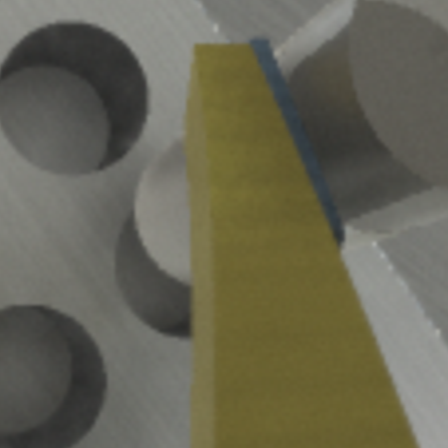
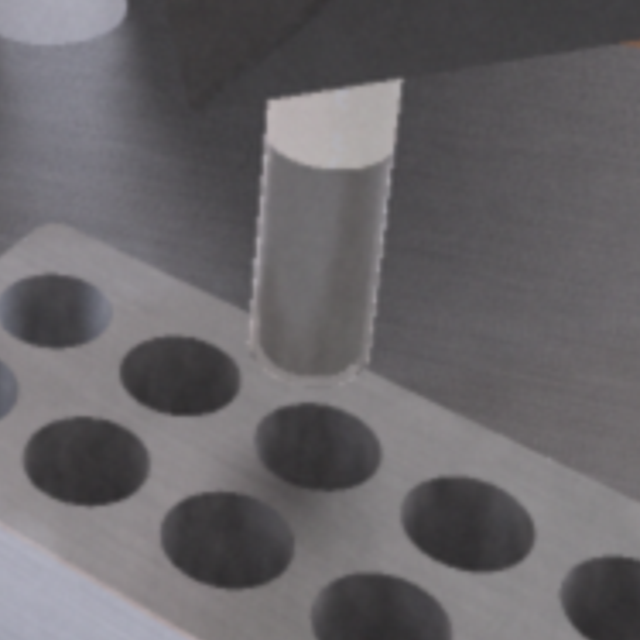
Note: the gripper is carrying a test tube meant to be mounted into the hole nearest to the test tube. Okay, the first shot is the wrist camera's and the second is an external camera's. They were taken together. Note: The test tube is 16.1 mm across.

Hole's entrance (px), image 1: [191, 261]
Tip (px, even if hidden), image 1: [210, 211]
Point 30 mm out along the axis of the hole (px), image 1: [260, 251]
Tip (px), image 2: [308, 354]
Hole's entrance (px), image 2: [317, 446]
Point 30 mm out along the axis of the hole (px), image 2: [339, 269]
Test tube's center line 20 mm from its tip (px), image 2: [320, 228]
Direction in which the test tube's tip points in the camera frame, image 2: [0.00, 0.89, 0.45]
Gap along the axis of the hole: 12.2 mm
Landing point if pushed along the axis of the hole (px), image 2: [300, 423]
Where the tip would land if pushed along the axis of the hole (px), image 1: [186, 217]
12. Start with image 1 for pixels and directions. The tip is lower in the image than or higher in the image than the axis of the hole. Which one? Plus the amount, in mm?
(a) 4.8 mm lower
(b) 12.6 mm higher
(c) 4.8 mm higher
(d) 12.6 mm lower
c
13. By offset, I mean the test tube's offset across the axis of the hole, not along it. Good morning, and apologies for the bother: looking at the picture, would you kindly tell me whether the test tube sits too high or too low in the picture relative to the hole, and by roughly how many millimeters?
Too high, by 4.8 mm
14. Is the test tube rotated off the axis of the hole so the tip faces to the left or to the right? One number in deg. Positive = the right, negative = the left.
-1
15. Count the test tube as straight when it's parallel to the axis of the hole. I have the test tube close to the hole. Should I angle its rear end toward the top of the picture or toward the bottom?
Bottom
